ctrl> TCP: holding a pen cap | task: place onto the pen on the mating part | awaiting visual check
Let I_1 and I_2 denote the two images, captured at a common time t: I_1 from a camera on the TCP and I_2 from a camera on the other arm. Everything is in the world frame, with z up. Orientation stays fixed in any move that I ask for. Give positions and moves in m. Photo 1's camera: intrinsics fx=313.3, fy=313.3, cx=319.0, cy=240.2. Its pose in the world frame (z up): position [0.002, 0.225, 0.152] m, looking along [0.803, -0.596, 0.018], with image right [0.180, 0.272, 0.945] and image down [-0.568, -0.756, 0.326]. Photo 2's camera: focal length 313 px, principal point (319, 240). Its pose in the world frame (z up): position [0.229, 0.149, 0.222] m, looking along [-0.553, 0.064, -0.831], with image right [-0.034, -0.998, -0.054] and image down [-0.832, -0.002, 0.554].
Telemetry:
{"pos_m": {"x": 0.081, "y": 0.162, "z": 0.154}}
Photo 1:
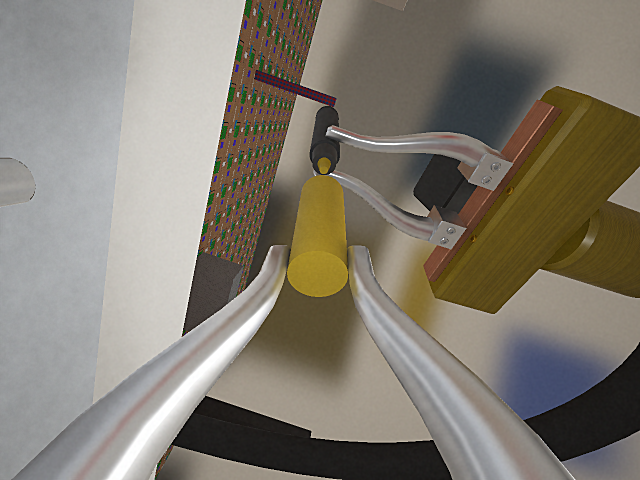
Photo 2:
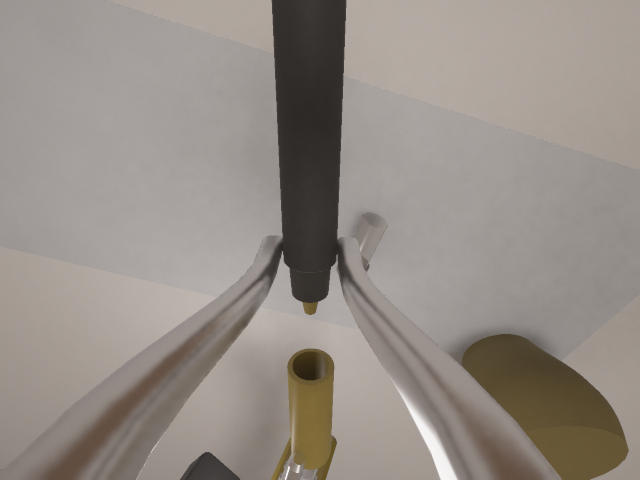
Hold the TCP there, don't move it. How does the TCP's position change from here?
{"x": 0.000, "y": 0.000, "z": 0.000}
